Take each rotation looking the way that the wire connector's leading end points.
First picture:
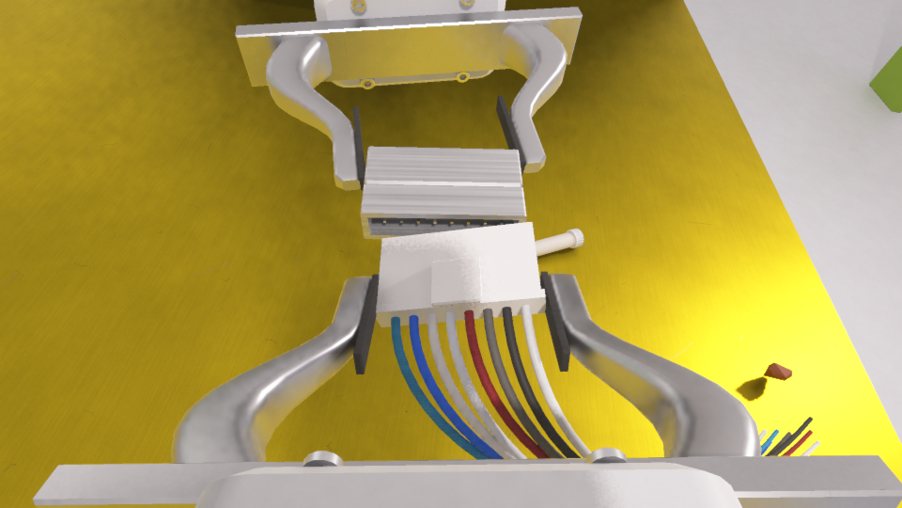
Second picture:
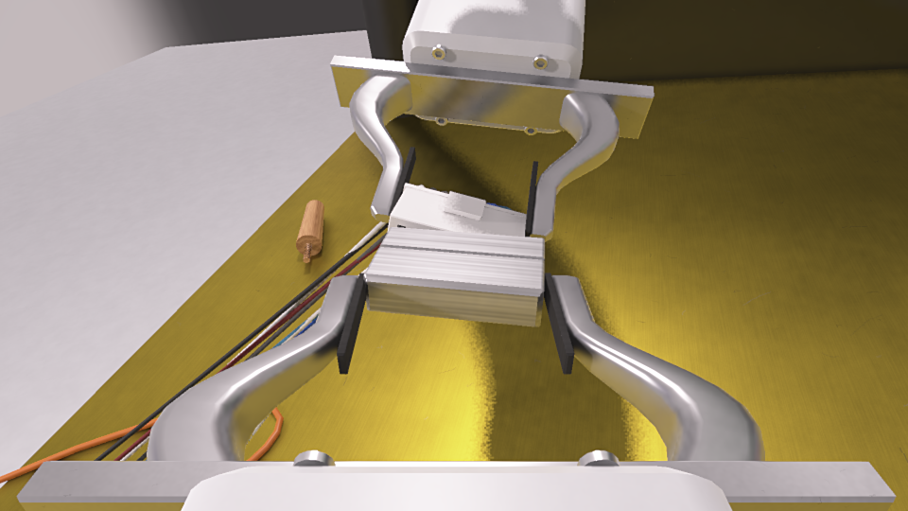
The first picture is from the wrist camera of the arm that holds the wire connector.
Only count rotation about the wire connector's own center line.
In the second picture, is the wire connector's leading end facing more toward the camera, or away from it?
Toward
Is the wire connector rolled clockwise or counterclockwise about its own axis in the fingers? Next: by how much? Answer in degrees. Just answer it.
Counterclockwise, 8°
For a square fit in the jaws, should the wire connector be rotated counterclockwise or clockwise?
Clockwise
